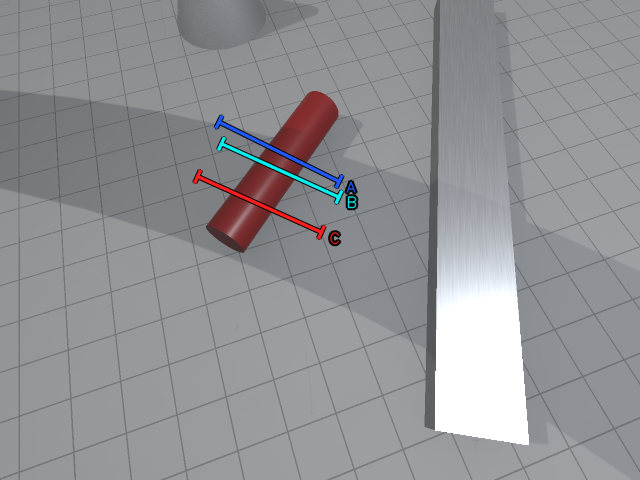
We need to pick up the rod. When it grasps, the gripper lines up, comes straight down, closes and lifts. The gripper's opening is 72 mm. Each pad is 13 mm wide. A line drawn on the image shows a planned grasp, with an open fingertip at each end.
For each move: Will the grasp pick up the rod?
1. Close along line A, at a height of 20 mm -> No
